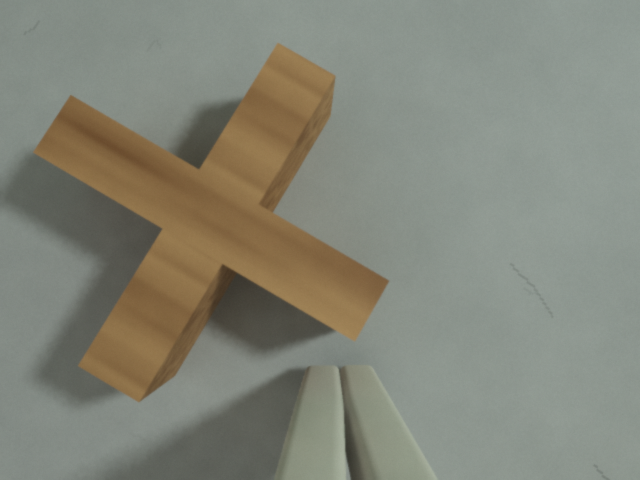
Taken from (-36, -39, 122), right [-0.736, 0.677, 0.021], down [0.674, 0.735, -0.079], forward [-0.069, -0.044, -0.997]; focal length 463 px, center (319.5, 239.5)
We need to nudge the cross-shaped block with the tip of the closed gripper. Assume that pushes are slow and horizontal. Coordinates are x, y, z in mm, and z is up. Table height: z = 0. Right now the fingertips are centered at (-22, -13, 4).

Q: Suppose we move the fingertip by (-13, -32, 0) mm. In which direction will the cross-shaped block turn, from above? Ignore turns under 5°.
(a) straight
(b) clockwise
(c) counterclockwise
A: c
